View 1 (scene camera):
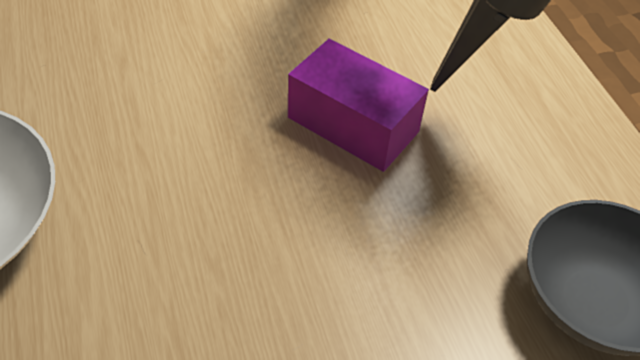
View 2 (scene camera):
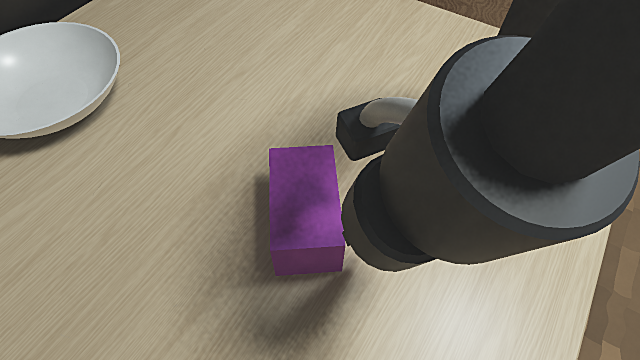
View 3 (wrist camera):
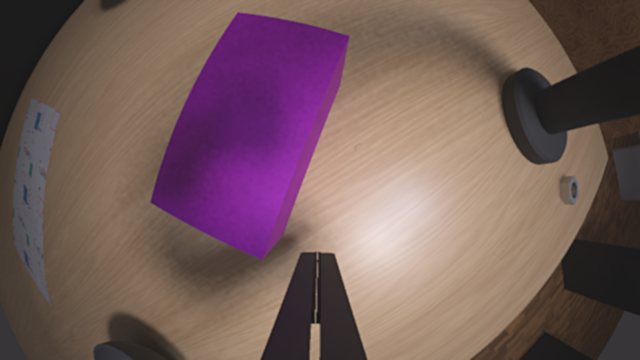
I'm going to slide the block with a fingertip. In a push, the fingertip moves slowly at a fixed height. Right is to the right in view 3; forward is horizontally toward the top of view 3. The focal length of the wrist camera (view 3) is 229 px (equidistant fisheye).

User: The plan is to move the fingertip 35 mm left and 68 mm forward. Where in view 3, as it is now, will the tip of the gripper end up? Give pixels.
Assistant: [245, 113]

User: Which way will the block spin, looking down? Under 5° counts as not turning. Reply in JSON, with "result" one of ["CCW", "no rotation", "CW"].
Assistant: {"result": "CW"}

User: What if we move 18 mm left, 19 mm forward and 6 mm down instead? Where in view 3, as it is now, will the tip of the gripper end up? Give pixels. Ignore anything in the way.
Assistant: [281, 214]

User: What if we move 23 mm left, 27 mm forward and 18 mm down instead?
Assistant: [275, 197]

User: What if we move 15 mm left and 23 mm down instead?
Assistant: [292, 244]

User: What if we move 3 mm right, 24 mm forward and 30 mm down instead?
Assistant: [323, 202]

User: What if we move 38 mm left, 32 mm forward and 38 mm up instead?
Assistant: [198, 185]

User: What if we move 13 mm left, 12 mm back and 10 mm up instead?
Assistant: [286, 286]

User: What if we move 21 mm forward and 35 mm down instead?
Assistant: [318, 206]
